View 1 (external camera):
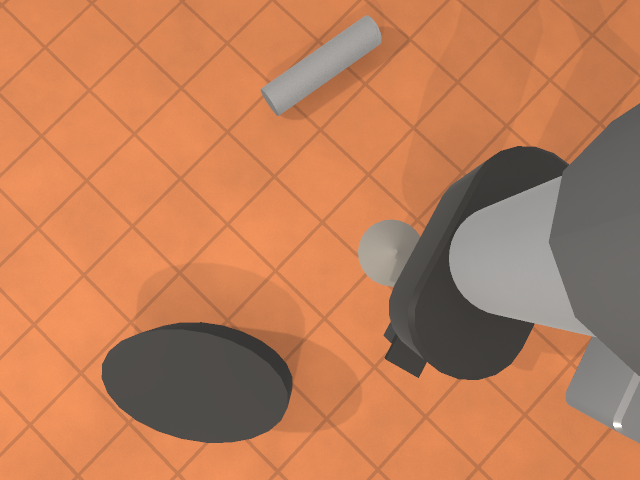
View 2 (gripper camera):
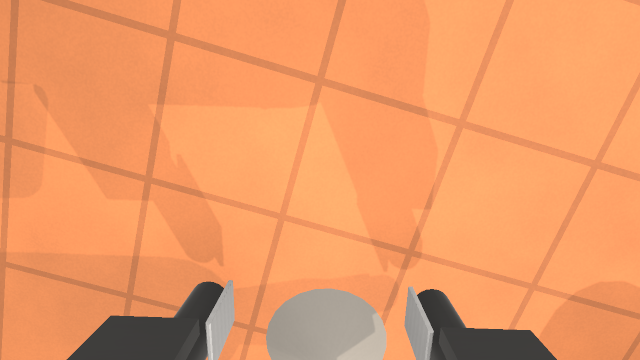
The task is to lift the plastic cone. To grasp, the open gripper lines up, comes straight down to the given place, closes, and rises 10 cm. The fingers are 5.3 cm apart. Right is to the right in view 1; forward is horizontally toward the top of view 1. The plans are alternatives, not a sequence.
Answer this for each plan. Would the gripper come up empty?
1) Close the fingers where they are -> Yes.
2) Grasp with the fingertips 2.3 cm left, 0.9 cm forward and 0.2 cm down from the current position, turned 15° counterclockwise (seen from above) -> Yes.
